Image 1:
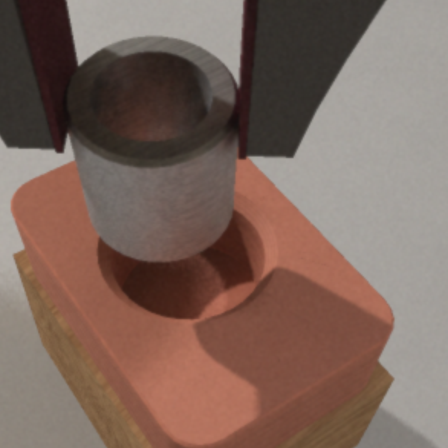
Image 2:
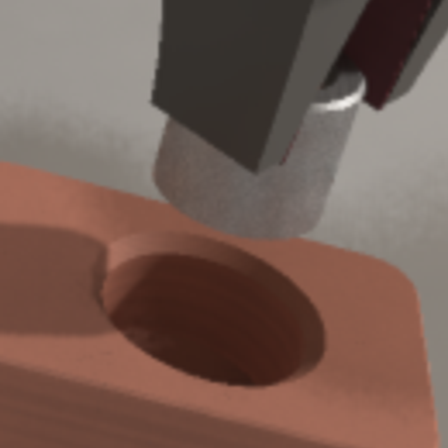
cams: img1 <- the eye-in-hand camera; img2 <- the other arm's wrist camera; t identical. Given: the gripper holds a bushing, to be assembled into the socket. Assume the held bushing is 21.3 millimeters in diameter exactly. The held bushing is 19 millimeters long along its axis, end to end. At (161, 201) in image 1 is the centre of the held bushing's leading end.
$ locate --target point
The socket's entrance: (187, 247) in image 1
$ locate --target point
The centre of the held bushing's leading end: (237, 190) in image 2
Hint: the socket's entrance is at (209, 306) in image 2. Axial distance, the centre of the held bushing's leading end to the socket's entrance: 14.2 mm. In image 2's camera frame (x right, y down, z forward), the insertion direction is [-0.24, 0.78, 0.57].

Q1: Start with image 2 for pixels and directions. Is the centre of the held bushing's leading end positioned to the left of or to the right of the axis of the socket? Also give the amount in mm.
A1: left, 2.0 mm
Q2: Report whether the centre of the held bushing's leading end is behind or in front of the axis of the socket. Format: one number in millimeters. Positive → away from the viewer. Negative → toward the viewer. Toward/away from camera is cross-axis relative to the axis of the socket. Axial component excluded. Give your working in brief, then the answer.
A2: Image 2: leading end at (237, 190), socket at (209, 306)
Image 1: leading end at (161, 201), socket at (187, 247)
Let g be the gap along the axis, d the offset away from image 2's camera, and s the offset to the right in image 2
s ≈ -2.0 mm
In image 2 it looks 14.4 mm out along the axis: 0.83 g + 0.55 d = 14.4
In image 1 it looks -3.7 mm across the axis (right is positive): -0.95 d - 0.33 s = -3.7
Solving: g = 14.3 mm, d = 4.6 mm
Final answer: 4.6
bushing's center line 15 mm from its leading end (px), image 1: (153, 118)
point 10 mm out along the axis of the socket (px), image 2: (234, 242)
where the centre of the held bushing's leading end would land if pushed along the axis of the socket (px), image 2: (201, 281)
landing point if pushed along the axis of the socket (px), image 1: (165, 263)
